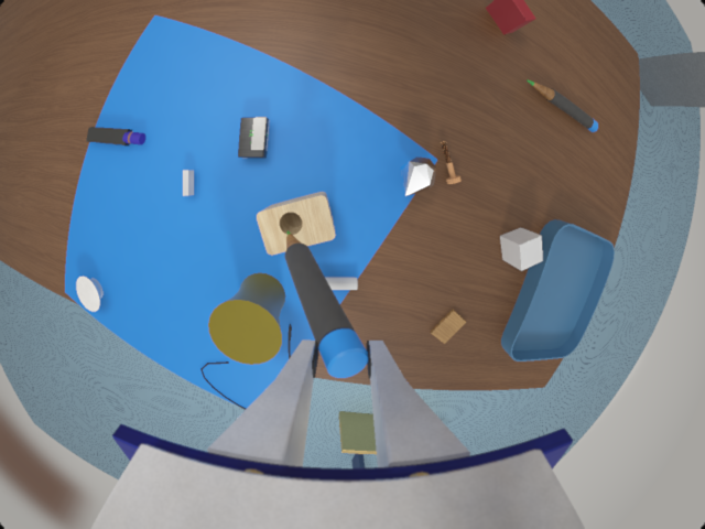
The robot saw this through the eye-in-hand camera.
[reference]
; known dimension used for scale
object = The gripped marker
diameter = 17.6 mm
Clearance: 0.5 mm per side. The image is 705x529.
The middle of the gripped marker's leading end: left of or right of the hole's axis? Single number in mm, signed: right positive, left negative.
-2.6

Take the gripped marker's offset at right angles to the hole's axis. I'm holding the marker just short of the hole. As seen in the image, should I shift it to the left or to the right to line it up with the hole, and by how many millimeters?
To the right, 2.6 mm

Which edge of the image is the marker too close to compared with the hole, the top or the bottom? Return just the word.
bottom

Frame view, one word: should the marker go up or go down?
up

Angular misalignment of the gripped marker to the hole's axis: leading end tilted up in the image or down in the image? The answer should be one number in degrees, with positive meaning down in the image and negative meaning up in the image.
-11.1

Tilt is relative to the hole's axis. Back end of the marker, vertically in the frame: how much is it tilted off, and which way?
11.1°, down

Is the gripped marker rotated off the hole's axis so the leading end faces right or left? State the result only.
left

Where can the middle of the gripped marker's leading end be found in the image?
(287, 232)

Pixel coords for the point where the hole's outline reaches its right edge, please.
(302, 223)

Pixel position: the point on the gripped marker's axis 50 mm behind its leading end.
(301, 262)

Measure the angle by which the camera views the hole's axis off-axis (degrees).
13.0 degrees

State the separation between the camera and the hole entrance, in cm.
21.6 cm

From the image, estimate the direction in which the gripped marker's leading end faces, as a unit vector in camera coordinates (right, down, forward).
[-0.37, -0.48, 0.79]

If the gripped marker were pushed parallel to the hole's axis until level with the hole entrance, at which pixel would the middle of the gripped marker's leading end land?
(288, 231)

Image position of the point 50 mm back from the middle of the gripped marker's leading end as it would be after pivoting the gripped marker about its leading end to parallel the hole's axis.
(276, 249)

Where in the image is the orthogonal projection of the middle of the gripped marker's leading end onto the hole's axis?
(290, 223)
